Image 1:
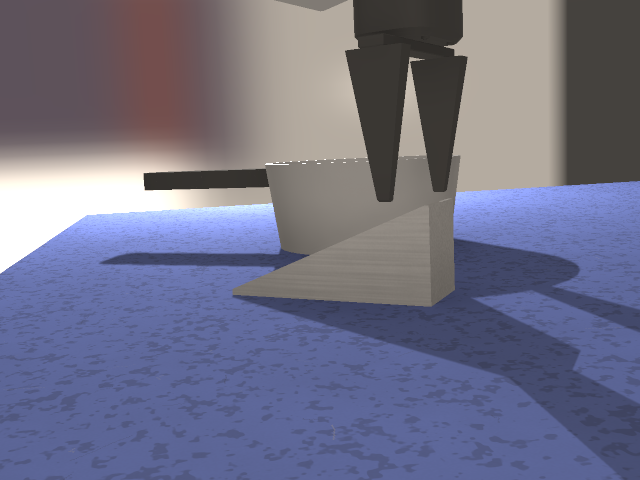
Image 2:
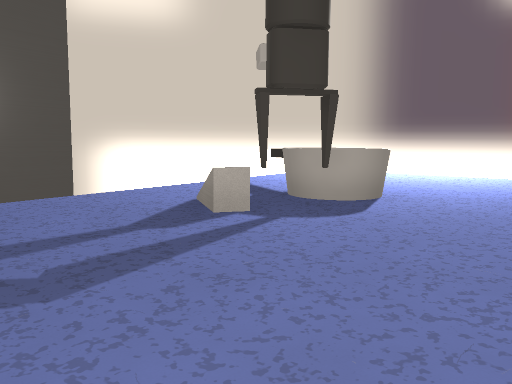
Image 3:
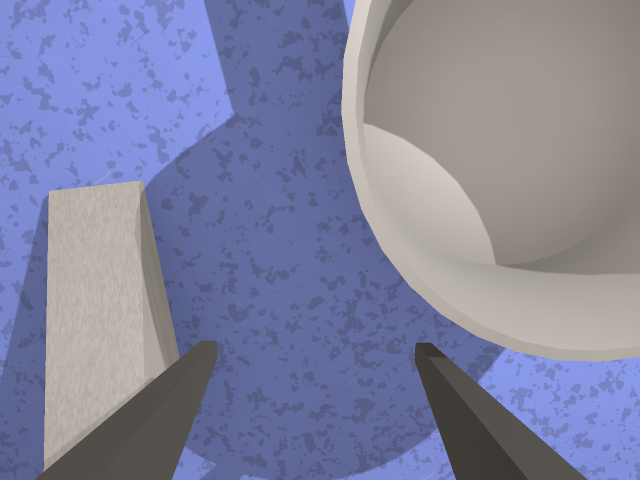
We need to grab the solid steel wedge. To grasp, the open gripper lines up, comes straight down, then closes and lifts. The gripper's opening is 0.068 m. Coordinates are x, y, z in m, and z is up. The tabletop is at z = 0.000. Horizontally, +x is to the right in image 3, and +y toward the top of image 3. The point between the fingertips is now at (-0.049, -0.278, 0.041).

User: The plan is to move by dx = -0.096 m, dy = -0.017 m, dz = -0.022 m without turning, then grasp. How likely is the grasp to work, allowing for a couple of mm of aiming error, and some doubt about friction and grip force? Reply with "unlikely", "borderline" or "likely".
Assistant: borderline

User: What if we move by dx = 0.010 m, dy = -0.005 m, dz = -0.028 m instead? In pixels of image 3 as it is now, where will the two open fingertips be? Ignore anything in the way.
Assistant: (259, 326) and (422, 327)

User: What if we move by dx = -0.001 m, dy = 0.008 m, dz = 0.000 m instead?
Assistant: (211, 327) and (412, 329)

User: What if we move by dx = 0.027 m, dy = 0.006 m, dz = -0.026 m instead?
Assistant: (299, 304) and (466, 305)

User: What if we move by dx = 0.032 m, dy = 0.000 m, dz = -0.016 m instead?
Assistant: (310, 328) and (487, 330)

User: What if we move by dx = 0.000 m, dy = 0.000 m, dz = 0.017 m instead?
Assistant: (202, 377) and (429, 379)

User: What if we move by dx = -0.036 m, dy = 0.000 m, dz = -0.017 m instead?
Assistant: (135, 327) and (310, 328)
